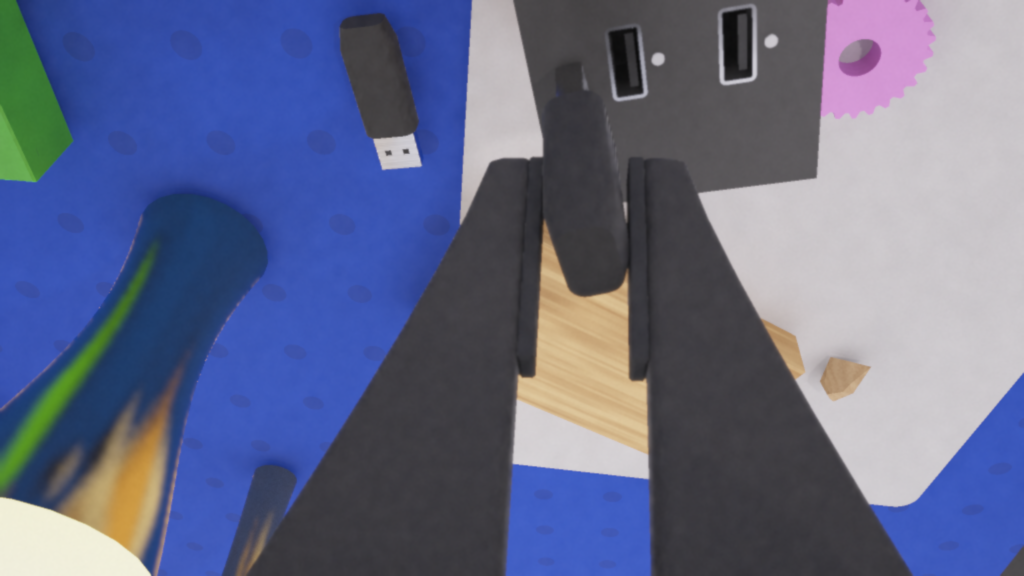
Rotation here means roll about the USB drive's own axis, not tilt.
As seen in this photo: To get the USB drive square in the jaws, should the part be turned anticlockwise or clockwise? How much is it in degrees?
clockwise, 15 degrees
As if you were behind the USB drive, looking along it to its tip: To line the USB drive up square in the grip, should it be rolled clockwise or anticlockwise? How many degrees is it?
clockwise, 15 degrees
